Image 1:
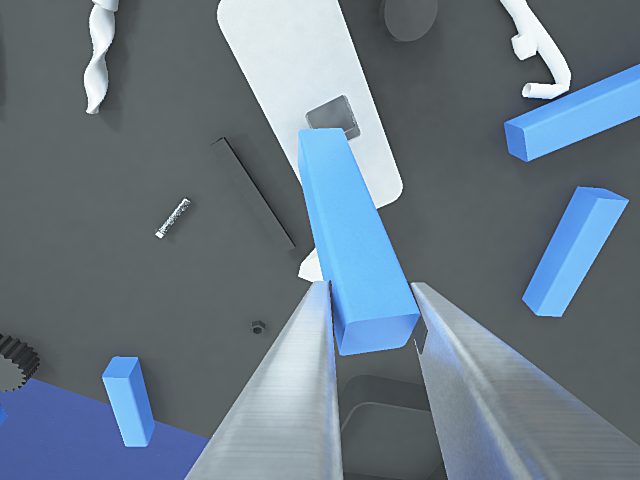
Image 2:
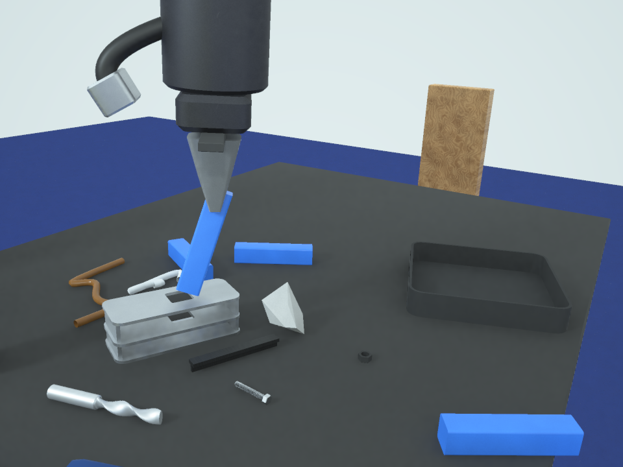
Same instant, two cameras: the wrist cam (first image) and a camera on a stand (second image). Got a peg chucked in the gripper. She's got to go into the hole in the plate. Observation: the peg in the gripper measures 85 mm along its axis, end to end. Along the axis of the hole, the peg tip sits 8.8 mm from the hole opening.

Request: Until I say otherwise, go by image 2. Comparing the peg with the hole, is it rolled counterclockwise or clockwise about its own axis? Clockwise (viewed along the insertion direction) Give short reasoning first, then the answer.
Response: Across its tip, its midline runs from [176, 286] to [199, 292]
Matched to the hole, that would run from [177, 288] to [198, 290]
So it's rolled about 26° clockwise
So: Clockwise
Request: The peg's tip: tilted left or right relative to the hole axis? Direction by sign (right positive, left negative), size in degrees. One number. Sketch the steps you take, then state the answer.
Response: Tip at [188, 289]
50 mm back along its center line: [207, 231]
If it were straight, that would be at [186, 231]
The difference has a component of 21.3 px right
At about 1.3 px/mm, that's 21.3 / 1.3 = 16.4 mm
Its tail end leans asin(16.4 / 50) = 19° that way, so its tip points left
So: -19
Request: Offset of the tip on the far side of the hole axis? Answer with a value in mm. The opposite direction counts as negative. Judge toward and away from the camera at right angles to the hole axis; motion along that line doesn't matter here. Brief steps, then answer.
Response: Image 2: tip at [188, 289], hole at [179, 296]
Image 1: tip at [319, 148], hole at [333, 125]
Let g be the gap along the axis, d the offset away from image 2's camera, and s the offset to the right in image 2
s ≈ 7.2 mm
In image 2 it looks 4.8 mm out along the axis: 0.9 g + 0.44 d = 4.8
In image 1 it looks -9.1 mm across the axis (right is positive): 0.94 d - 0.34 s = -9.1
Solving: g = 8.8 mm, d = -7.1 mm
So: -7.1
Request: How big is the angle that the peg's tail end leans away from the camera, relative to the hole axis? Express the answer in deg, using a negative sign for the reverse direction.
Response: 6
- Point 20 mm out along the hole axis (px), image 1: [338, 135]
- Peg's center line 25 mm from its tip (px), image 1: [331, 186]
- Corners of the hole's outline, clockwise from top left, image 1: [303, 113], [345, 93], [362, 135], [322, 154]
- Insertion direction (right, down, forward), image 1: [-0.04, -0.49, 0.87]
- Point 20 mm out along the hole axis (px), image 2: [178, 273]
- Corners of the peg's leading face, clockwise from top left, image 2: [178, 282], [200, 289], [198, 296], [175, 289]
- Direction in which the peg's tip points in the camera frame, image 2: [-0.34, 0.93, 0.16]
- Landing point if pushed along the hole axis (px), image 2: [188, 299]
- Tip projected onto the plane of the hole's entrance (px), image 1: [318, 143]
